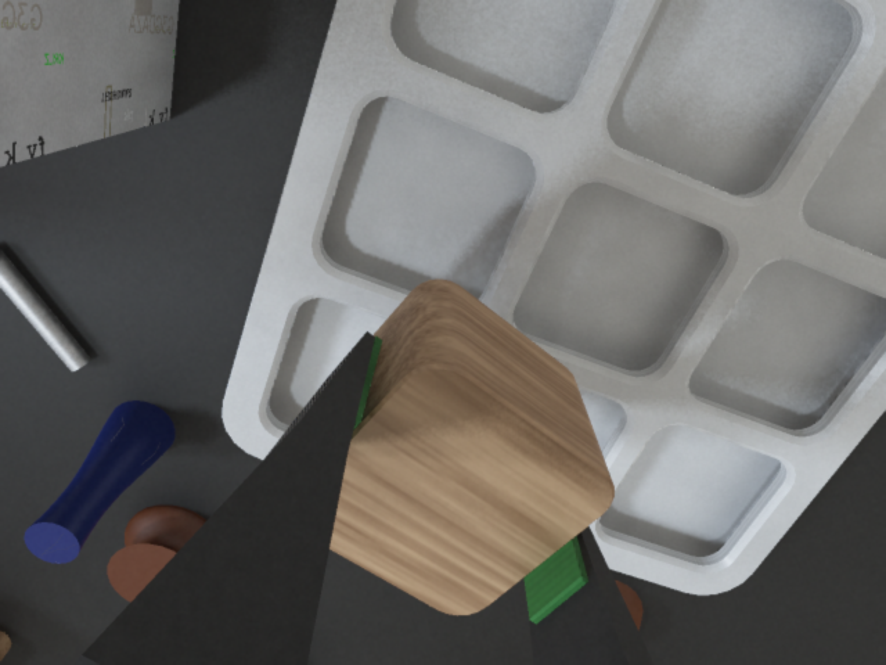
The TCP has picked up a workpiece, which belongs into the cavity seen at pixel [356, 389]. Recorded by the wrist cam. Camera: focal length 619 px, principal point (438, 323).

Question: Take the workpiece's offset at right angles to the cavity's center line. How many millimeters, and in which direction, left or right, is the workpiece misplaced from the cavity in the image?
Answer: 27 mm, right
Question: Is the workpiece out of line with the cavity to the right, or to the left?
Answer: right
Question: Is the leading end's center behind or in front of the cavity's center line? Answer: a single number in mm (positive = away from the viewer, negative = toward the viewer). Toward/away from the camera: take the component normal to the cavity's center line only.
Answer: -24
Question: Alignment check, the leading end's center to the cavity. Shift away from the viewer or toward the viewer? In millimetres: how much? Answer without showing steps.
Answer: Away, 24 mm
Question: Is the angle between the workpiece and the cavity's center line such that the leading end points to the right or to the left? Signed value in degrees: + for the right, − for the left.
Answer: -1
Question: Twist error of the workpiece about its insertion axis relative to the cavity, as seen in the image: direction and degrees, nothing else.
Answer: clockwise 18°
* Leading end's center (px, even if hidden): (447, 395)
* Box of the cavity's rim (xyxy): [258, 292, 462, 474]
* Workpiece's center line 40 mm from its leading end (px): (450, 501)
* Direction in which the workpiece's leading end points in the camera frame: [0.00, -0.45, 0.89]
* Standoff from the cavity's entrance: 36 mm
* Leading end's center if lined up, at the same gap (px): (339, 455)
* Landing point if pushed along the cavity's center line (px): (447, 337)
